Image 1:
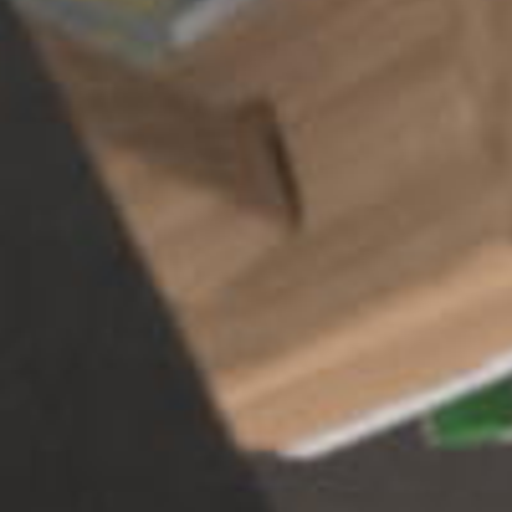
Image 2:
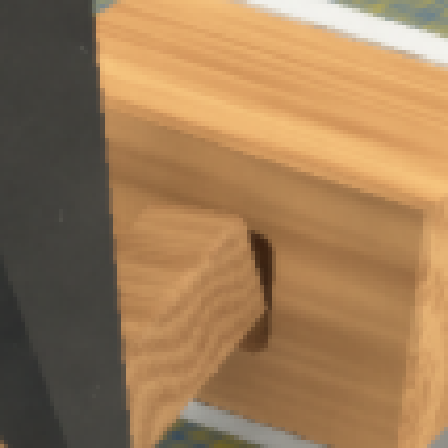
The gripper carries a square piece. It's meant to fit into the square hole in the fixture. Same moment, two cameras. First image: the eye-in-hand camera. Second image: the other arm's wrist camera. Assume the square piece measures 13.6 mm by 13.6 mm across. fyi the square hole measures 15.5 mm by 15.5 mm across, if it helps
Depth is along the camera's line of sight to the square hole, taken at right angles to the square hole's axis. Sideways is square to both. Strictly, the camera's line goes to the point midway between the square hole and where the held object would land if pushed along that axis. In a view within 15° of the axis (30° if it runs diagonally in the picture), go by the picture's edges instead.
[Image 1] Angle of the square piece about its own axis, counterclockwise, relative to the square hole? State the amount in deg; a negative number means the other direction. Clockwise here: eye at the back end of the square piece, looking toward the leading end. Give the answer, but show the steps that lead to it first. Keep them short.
Across its leading end, its midline runs from (180, 257) to (278, 176)
Matched to the square hole, that would run from (178, 245) to (282, 188)
So it's rolled about 12° counterclockwise
=> 12

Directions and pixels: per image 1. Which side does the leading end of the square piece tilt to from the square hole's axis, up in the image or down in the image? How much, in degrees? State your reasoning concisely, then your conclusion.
Leading end at (229, 217)
10 mm back along its center line: (156, 185)
If it were straight, that would be at (158, 205)
The difference has a component of 18.9 px up in the image
At about 10.9 px/mm, that's 18.9 / 10.9 = 1.7 mm
Its back end leans asin(1.7 / 10) = 10° that way, so its leading end points down in the image
=> 10° down

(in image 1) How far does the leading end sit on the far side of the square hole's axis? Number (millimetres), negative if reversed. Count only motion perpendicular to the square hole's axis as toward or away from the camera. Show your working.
Image 1: leading end at (229, 217), square hole at (230, 189)
Image 2: leading end at (206, 259), square hole at (213, 280)
Let g be the gap along the axis, d the offset away from image 1's camera, and s the offset downward in image 1
s ≈ 2.7 mm
In image 1 it looks -0.4 mm out along the axis: 0.66 g + 0.75 d - 0.01 s = -0.4
In image 2 it looks -2.4 mm across the axis (down is positive): 0.99 d - 0.13 s = -2.4
Solving: g = 1.8 mm, d = -2.1 mm
=> -2.1

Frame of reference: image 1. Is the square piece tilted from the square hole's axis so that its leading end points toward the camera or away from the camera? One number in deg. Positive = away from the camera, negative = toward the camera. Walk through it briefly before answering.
Leading end at (229, 217)
10 mm back along its center line: (156, 185)
If it were straight, that would be at (158, 205)
The difference has a component of 7.3 px away from the camera
At about 7.85 px/mm, that's 7.3 / 7.85 = 0.9 mm
Its back end leans asin(0.9 / 10) = 5° that way, so its leading end points toward the camera
=> -5
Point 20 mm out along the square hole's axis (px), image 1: (85, 161)
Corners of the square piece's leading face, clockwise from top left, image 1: (165, 204), (259, 124), (299, 231), (197, 312)
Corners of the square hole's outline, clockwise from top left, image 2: (158, 200), (276, 239), (267, 358), (153, 319)
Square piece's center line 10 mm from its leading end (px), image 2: (165, 307)
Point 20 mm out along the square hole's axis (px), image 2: (132, 349)
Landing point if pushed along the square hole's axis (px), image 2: (213, 253)
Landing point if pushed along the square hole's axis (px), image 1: (240, 219)
